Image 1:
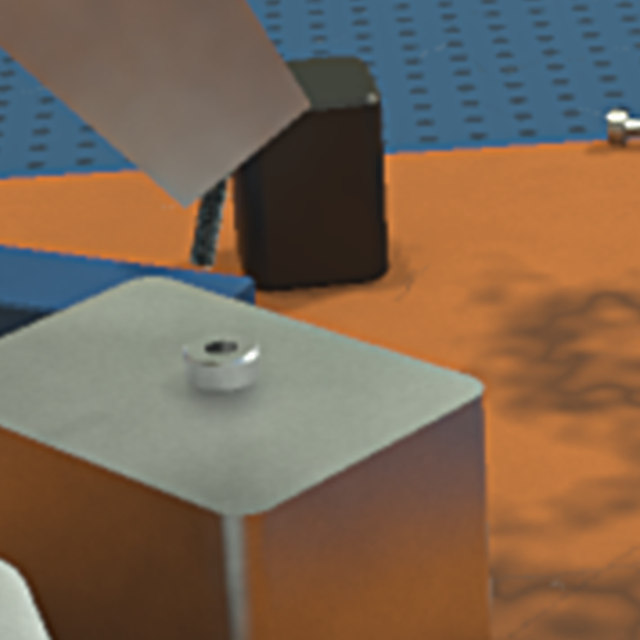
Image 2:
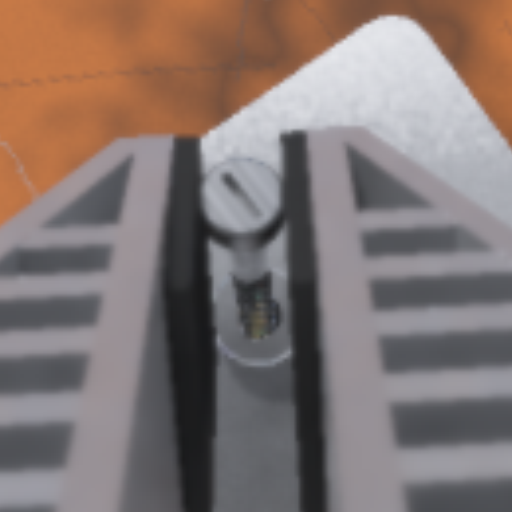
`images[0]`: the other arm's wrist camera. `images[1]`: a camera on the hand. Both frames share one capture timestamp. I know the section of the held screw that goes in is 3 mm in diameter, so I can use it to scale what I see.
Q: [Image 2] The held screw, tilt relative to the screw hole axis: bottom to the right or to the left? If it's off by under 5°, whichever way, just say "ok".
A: ok

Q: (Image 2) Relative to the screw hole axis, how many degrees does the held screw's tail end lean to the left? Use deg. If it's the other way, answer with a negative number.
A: 1

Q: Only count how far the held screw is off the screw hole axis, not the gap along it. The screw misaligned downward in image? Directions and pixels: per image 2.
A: Yes

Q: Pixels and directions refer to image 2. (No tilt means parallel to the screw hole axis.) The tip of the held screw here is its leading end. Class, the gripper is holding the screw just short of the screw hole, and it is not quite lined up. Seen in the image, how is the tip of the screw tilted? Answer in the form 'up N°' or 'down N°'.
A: down 14°

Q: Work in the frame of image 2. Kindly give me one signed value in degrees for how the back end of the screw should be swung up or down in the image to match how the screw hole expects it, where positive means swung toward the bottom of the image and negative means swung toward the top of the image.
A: +14°

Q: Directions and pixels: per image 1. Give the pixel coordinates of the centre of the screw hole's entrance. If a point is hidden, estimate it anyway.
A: (220, 347)

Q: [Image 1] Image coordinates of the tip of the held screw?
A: (201, 263)

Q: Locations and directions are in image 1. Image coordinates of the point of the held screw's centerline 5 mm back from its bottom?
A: (208, 221)

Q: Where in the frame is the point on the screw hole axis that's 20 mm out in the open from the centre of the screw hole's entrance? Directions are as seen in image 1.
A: (208, 183)

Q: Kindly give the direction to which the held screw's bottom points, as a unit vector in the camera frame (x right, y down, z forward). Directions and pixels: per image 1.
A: [-0.17, 0.92, 0.35]

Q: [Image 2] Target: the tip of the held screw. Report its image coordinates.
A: (256, 323)

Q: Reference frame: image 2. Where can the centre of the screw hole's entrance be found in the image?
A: (259, 315)

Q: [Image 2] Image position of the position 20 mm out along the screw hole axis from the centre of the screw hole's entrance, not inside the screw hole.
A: (255, 293)

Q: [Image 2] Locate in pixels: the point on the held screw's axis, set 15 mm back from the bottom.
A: (248, 255)

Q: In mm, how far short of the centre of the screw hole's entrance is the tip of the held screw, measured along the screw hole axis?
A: 11 mm

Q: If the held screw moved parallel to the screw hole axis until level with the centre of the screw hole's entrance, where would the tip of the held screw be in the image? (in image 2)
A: (258, 332)

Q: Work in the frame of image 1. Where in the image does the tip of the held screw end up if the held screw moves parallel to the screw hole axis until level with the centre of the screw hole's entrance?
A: (207, 349)

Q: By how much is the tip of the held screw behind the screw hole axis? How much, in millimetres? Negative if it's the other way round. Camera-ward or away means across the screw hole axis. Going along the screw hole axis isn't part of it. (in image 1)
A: 0

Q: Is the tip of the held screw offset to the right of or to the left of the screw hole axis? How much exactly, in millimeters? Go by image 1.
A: 1 mm left
